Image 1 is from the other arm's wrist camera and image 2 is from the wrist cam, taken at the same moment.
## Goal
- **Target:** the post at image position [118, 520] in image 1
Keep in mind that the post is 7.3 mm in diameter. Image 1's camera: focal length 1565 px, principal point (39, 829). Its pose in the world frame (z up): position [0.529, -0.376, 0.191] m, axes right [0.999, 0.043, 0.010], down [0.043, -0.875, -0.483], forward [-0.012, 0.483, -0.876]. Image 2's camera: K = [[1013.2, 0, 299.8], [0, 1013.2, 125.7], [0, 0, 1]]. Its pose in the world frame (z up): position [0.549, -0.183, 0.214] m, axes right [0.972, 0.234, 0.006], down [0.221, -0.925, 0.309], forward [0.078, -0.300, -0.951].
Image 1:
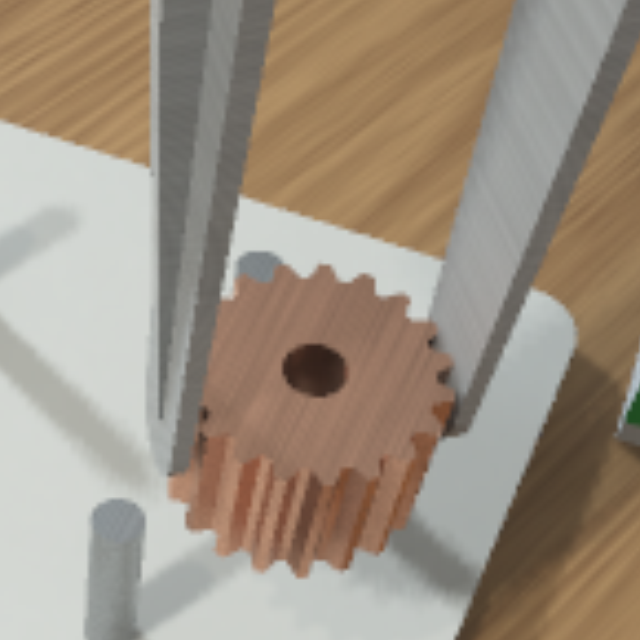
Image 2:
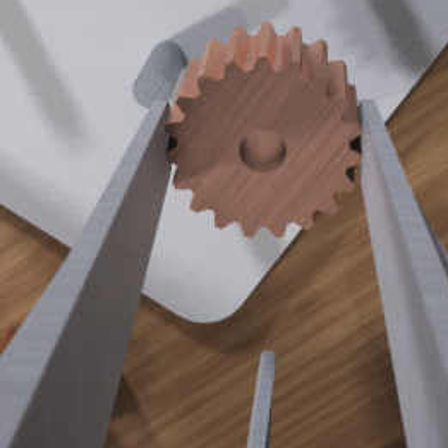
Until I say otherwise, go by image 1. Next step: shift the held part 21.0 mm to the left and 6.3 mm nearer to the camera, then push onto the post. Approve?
Not yet. Swing the held part's tail end 5° further from the camera, pivoting on its leading end. Then make that move, and guide it straight on.
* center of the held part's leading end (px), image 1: (290, 468)
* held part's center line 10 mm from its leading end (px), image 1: (303, 418)
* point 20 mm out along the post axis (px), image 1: (127, 410)
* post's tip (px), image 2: (151, 90)
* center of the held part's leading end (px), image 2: (267, 108)
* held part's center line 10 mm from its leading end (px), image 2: (265, 130)
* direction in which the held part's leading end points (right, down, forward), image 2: [0.01, -0.39, 0.92]
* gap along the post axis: 6.9 mm
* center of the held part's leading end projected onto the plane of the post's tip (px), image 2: (268, 97)
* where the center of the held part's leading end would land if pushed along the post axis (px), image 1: (282, 504)
